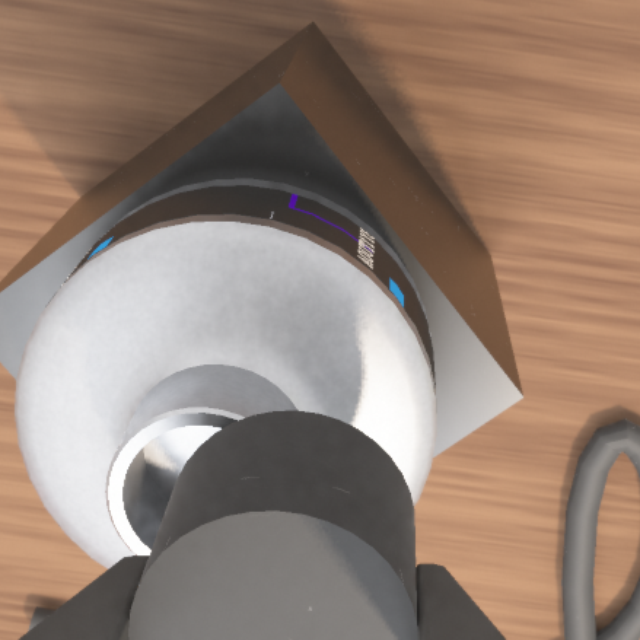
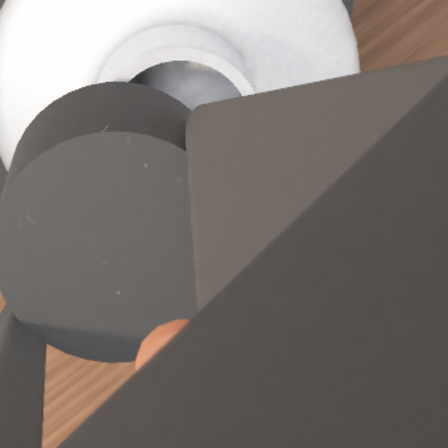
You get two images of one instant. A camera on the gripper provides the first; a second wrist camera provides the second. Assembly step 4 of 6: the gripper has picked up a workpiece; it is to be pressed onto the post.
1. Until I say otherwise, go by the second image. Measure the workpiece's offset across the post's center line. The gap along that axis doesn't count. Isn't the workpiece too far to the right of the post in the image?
No
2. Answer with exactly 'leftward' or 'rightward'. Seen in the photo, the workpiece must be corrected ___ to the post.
rightward
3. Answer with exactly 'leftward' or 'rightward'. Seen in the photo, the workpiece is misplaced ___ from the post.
leftward
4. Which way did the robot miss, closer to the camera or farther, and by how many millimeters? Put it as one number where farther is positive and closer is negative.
+6.0 mm
